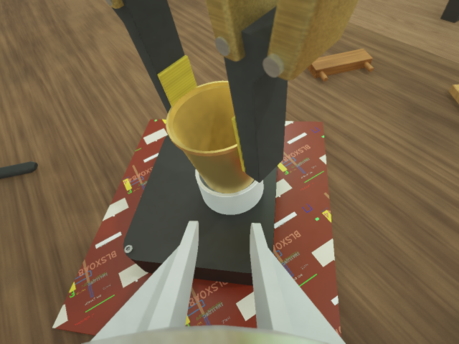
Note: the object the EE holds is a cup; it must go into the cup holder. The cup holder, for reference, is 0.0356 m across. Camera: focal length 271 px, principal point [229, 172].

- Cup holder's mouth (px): [228, 167]
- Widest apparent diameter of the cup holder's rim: 61 px
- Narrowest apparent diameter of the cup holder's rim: 47 px
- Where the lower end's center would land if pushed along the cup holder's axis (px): [230, 170]
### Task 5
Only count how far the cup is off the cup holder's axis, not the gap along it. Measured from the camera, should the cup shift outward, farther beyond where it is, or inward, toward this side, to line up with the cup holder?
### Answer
Outward
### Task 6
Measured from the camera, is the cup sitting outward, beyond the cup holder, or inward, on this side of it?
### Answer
Inward
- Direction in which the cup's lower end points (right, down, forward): [0.16, 0.56, 0.82]
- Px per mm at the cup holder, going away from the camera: 1.3
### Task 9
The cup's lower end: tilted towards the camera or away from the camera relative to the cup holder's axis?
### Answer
Away
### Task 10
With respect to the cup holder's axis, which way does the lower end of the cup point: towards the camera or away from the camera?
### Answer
Away
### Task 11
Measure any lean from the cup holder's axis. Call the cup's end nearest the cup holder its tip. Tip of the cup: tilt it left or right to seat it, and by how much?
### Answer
Left by 3.0°
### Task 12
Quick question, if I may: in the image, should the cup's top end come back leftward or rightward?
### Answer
It should come back 3.0° rightward.
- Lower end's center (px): [230, 169]
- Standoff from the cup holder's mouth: 0.12 cm
